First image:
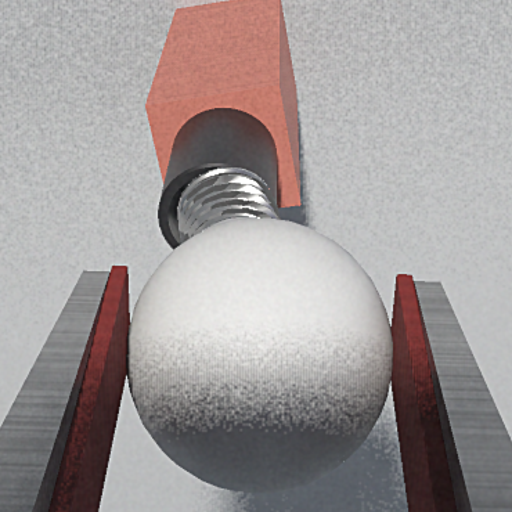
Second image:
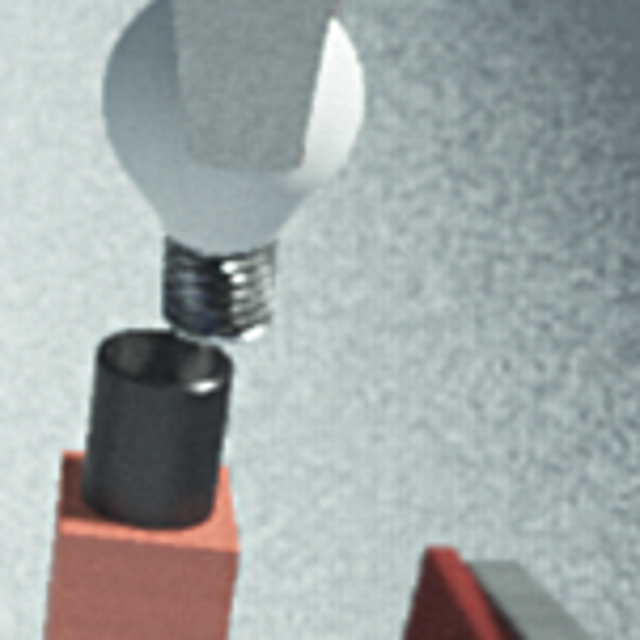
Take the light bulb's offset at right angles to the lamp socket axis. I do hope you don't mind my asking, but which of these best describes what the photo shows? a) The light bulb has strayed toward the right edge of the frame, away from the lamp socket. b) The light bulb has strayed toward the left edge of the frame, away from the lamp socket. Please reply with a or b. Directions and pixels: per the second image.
a

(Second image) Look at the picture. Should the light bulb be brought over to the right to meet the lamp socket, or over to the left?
left

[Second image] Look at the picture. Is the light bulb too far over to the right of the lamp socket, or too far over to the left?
right

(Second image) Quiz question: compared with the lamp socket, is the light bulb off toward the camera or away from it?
Toward it

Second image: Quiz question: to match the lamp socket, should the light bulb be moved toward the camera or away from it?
Away from it

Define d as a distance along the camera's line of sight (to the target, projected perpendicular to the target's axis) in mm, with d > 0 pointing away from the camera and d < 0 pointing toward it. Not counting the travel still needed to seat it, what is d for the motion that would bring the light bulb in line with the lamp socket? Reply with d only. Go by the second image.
2.1

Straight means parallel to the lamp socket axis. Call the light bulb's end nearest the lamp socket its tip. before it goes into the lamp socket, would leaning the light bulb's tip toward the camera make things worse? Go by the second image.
no

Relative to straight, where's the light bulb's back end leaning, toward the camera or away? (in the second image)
It's leaning toward the camera.

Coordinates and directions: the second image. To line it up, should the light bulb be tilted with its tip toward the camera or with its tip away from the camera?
Tilt it 10° with its tip toward the camera.

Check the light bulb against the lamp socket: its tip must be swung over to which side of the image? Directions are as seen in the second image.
Left

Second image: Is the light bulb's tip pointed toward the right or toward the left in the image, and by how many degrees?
Toward the right, 3°
